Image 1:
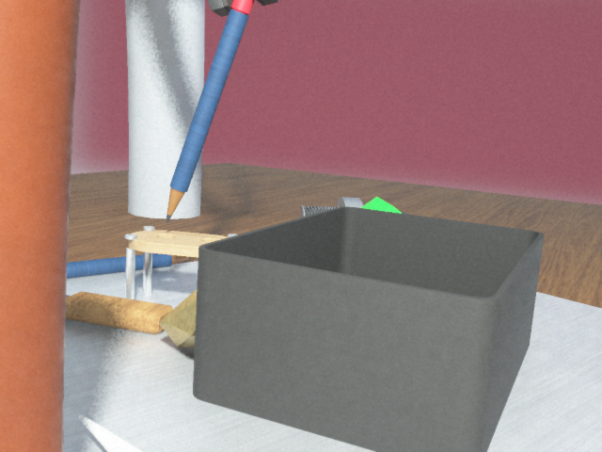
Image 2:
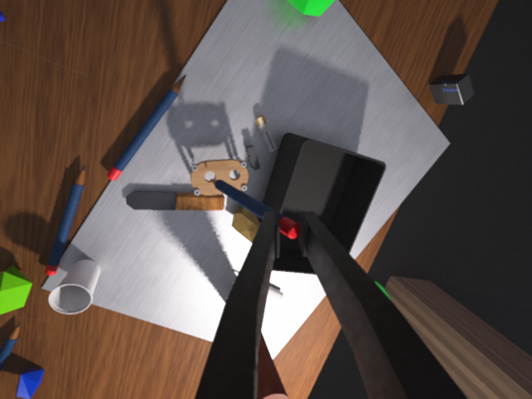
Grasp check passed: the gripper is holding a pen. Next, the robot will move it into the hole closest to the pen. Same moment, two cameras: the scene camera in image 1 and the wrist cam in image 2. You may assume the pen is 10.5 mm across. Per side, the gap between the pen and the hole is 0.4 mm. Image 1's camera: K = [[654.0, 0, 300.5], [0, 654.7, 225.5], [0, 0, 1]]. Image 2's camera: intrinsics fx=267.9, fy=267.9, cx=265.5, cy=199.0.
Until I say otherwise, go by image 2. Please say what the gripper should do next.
Tilt the pen's rear end 17° left and 5° to the near side, pivoting on its leading end. Then slide it straight in.
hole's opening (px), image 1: (166, 235)
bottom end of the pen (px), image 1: (166, 222)
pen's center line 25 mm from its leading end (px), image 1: (180, 182)
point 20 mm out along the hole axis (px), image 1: (167, 201)
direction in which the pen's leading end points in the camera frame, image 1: [-0.36, 0.91, 0.21]
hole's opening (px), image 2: (210, 176)
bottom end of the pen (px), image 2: (210, 179)
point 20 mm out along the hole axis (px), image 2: (212, 182)
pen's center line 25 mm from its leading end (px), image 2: (221, 185)
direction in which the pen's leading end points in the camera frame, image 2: [-0.56, -0.31, 0.77]
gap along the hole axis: 7.8 mm
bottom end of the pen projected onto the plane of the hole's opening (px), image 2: (210, 177)
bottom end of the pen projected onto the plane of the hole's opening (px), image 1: (166, 236)
